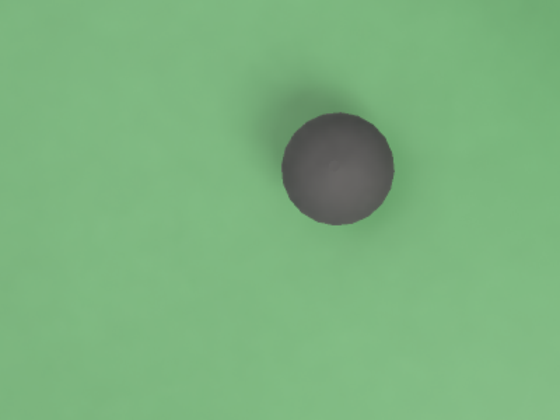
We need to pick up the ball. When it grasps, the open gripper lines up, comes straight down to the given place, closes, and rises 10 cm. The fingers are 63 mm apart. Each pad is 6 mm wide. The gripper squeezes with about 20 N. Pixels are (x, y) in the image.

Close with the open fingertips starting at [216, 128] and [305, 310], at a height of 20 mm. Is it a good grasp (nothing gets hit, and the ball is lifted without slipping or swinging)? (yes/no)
no
